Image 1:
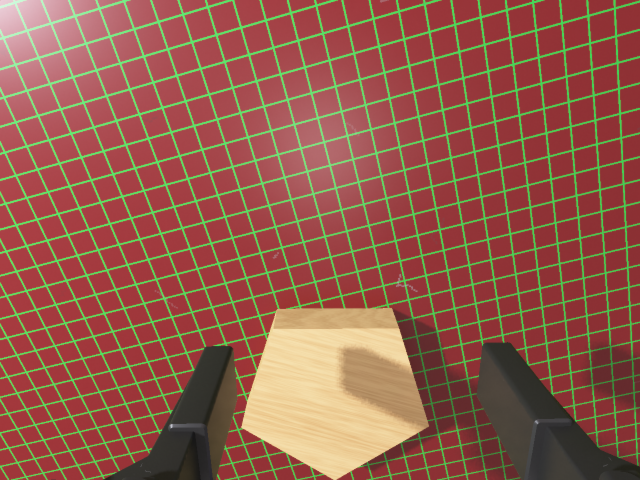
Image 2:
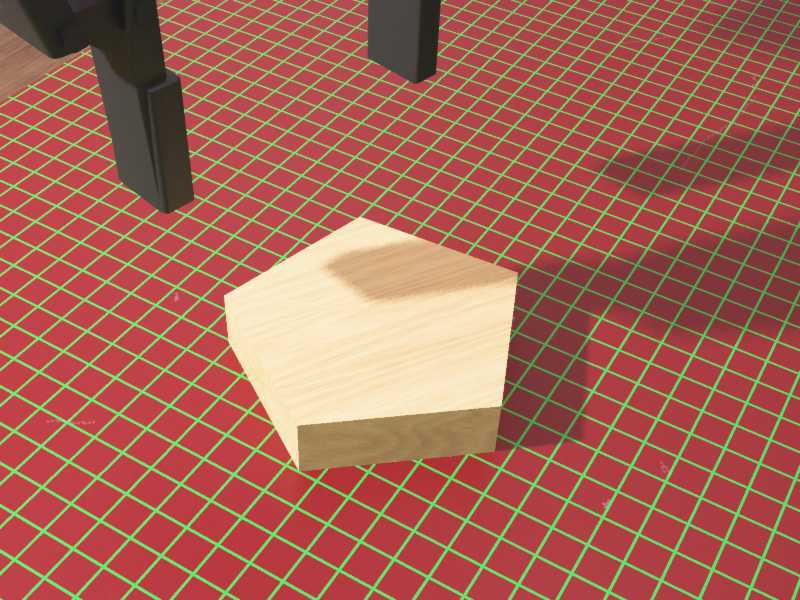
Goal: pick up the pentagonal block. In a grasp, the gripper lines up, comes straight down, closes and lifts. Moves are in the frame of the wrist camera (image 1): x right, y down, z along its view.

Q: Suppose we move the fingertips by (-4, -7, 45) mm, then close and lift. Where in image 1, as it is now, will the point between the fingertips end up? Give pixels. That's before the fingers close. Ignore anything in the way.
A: (335, 318)

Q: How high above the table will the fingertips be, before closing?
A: 6 mm

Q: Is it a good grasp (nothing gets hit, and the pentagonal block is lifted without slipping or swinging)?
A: Yes

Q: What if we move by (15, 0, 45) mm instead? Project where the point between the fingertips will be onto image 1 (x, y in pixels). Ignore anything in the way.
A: (387, 336)

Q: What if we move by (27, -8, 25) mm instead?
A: (430, 326)
